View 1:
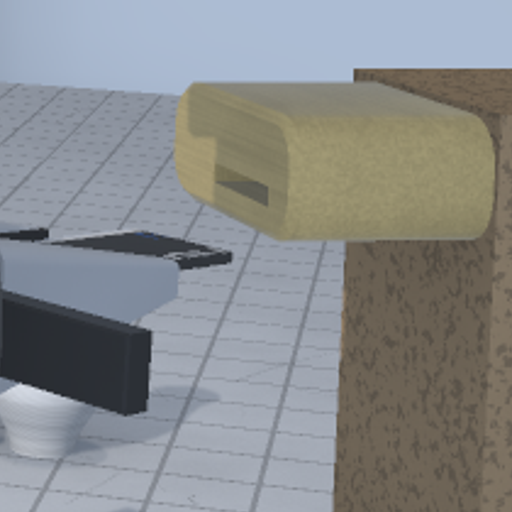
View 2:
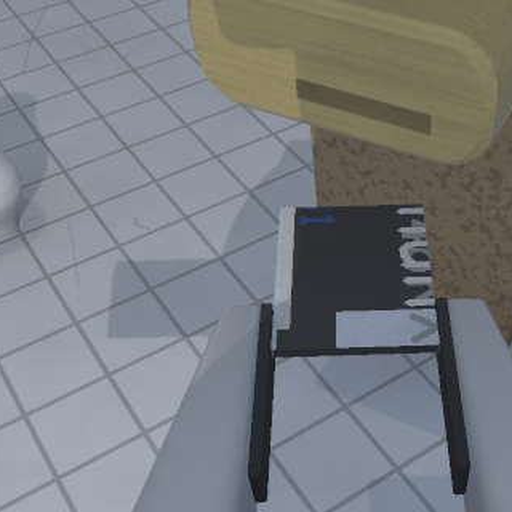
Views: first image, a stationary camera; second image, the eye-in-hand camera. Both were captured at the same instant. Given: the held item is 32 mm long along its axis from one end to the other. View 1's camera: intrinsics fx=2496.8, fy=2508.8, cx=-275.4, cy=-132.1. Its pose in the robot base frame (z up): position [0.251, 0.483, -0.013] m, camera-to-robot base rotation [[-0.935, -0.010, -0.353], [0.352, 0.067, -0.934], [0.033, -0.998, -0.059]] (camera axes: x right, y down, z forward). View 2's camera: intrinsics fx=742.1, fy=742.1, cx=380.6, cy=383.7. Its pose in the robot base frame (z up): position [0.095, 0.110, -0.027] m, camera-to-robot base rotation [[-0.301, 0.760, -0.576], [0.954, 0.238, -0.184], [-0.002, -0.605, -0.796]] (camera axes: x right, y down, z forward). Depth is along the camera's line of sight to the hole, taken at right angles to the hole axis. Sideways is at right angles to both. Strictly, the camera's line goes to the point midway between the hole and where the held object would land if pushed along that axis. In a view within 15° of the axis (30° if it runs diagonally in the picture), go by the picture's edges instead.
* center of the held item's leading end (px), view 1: (182, 245)
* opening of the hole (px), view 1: (240, 184)
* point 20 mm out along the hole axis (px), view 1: (142, 184)
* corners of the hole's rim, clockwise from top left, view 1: (214, 162), (268, 186), (267, 207), (213, 181)
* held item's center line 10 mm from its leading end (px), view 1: (148, 249)
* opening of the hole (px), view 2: (361, 106)
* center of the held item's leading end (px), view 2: (351, 210)
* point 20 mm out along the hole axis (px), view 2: (303, 172)
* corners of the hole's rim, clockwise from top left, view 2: (295, 77), (431, 115), (430, 135), (297, 97)
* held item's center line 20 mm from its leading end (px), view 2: (354, 292)
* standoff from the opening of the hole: 13.3 mm
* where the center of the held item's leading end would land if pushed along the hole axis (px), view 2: (385, 166)
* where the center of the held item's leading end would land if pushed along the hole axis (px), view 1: (247, 244)

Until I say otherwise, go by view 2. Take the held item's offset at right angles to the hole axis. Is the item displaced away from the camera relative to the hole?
Yes

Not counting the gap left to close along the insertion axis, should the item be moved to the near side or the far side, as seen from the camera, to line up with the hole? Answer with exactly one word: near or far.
near

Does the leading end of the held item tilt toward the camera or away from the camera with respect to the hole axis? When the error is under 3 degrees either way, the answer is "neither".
away

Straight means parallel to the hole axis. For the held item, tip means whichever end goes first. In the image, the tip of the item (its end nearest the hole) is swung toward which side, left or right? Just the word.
left

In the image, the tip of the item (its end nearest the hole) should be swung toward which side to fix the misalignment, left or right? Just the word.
right

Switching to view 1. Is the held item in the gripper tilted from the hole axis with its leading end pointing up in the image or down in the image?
up
